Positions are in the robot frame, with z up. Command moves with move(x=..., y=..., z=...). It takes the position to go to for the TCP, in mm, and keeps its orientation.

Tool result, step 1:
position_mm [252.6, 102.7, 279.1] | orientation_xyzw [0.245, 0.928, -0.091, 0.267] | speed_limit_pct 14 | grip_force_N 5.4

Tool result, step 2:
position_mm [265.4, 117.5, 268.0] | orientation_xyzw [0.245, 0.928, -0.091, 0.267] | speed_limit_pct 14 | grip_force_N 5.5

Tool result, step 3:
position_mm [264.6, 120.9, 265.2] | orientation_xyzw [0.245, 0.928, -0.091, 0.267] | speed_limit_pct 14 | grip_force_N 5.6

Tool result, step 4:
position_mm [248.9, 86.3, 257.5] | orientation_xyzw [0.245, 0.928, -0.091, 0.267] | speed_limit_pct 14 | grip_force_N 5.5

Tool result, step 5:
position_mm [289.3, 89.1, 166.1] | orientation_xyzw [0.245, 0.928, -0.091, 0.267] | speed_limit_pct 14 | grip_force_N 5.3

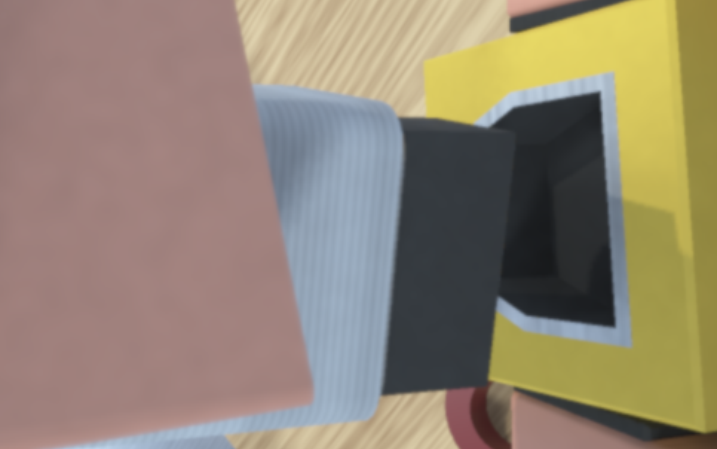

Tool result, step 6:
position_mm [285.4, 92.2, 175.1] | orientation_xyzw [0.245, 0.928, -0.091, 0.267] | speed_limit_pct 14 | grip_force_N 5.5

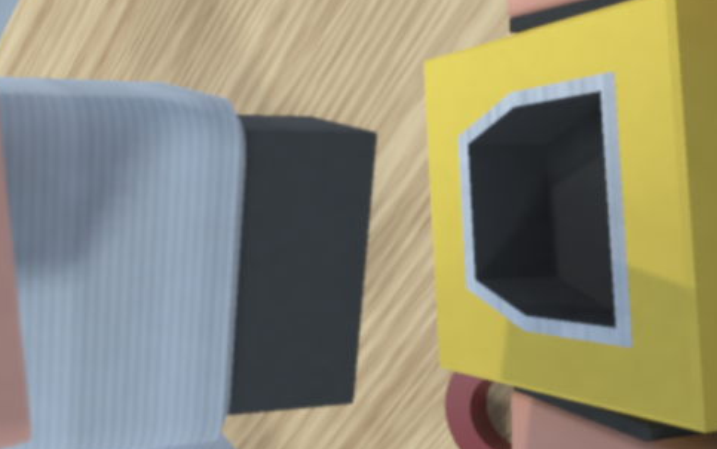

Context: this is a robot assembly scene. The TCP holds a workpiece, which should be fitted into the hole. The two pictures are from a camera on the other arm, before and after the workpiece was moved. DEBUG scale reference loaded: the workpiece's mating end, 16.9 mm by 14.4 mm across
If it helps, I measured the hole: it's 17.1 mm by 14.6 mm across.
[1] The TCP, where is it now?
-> [285.4, 92.2, 175.1]
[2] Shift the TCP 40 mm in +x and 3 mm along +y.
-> move(x=325.4, y=95.2, z=175.1)
